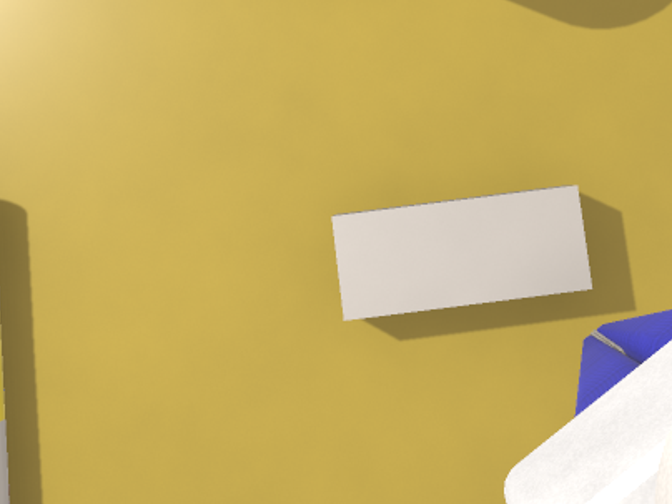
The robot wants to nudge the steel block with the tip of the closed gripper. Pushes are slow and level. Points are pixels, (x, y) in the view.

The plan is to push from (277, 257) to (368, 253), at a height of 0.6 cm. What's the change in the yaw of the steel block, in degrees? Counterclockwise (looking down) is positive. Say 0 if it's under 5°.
0
